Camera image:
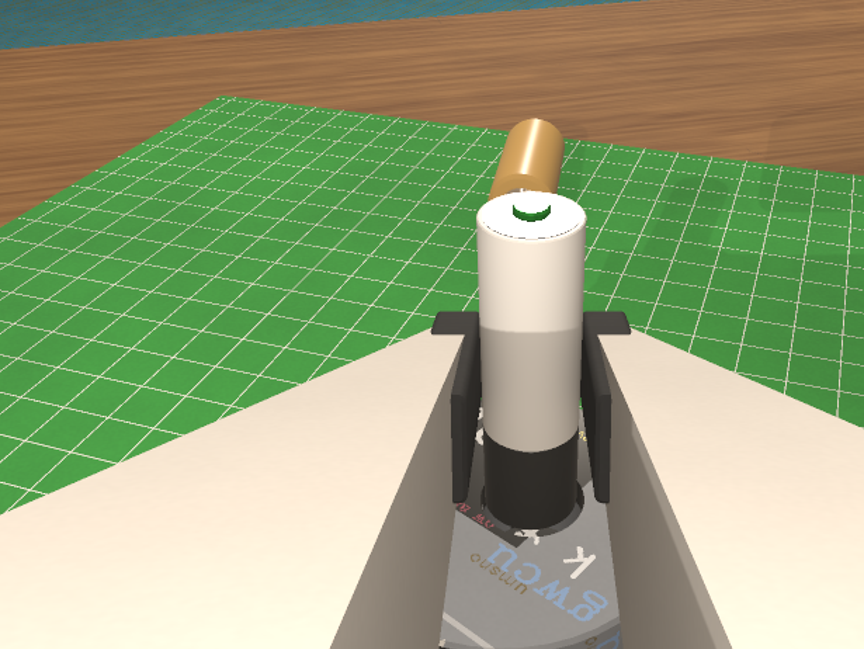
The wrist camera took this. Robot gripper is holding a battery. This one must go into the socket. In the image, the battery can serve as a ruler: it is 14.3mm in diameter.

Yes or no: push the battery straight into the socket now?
Yes. It's lined up and straight, so guide it straight in.
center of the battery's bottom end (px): (530, 497)
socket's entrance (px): (532, 497)
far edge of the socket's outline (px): (532, 462)
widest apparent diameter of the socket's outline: 104 px
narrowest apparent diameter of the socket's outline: 74 px
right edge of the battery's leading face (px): (576, 497)
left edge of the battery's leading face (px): (485, 497)
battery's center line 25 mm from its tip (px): (531, 369)
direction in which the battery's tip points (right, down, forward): [0.00, 0.86, 0.51]
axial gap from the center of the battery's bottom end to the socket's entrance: 0.2 mm
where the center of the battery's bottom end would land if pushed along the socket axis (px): (530, 498)
